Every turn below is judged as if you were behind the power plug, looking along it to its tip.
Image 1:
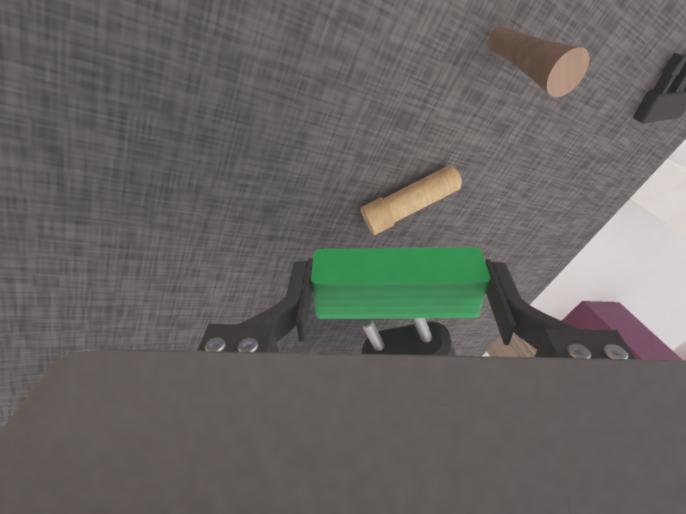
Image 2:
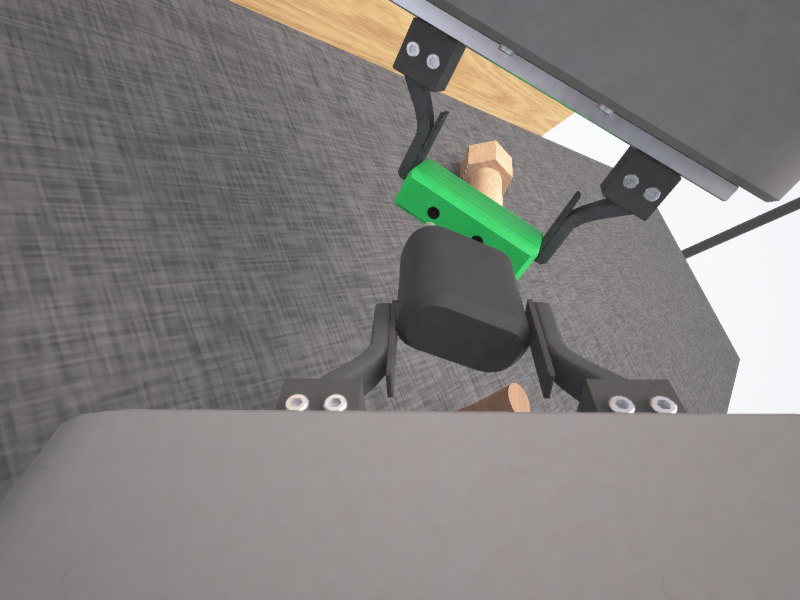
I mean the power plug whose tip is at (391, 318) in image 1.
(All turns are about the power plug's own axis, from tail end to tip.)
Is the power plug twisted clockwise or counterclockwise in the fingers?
Clockwise
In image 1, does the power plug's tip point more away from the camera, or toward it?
Toward
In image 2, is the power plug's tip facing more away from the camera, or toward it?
Away
